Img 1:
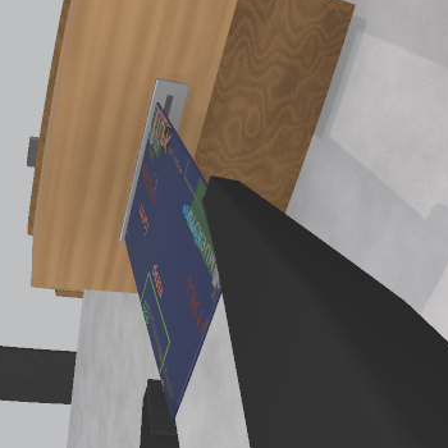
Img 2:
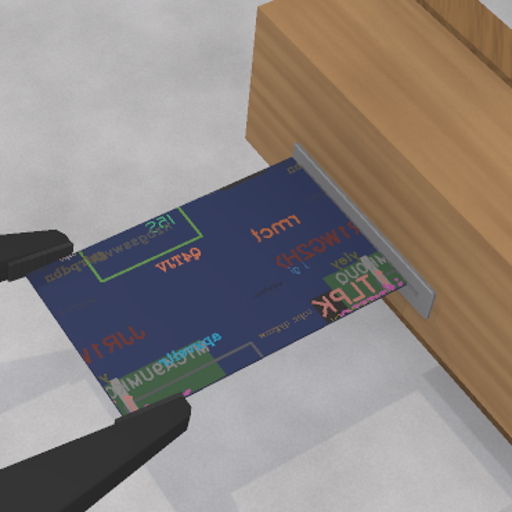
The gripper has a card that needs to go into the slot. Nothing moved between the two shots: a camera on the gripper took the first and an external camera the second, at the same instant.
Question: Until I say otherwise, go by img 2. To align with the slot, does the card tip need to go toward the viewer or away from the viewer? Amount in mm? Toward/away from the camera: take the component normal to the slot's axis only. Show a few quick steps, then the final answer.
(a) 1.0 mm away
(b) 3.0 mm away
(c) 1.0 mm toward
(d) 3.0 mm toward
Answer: Img 2: tip at (347, 218), slot at (357, 228)
Img 1: tip at (140, 174), slot at (152, 168)
Let g be the gap along the axis, d the offset away from img 2's camera, and s the offset downward in img 2
s ≈ -3.8 mm
In img 2 it looks 1.1 mm out along the axis: 0.88 g + 0.48 d = 1.1
In img 1 it looks 0.3 mm out along the axis: 0.45 g + 0.81 d - 0.37 s = 0.3
Solving: g = 2.9 mm, d = -3.0 mm
So: b
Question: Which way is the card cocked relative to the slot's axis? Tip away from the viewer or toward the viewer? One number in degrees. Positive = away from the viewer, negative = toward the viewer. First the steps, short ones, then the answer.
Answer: Tip at (347, 218)
50 mm back along its center line: (195, 290)
If it were straight, that would be at (195, 290)
The difference has a component of 0.0 px away from the viewer
At about 1.33 px/mm, that's 0.0 / 1.33 = 0.0 mm
Its back end leans asin(0.0 / 50) = 0° that way
So: 0
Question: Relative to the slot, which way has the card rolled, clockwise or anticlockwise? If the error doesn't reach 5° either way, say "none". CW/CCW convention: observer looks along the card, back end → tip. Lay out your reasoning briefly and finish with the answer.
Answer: Across its tip, its midline runs from (294, 160) to (403, 280)
Matched to the slot, that would run from (294, 160) to (403, 280)
So it's rolled about 0°
So: none
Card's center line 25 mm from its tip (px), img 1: (152, 208)
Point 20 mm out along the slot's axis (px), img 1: (163, 193)
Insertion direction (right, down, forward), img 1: [-0.21, -0.46, 0.86]
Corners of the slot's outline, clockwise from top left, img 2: (301, 164), (418, 293), (416, 298), (300, 169)
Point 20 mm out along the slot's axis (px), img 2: (299, 256)
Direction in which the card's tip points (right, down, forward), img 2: [0.84, -0.41, 0.37]
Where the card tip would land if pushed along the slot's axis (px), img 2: (355, 214)
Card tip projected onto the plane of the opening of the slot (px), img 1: (139, 170)
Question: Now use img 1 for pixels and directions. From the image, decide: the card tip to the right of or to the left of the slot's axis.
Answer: Left
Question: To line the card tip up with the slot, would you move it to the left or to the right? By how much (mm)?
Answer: 4.8 mm right
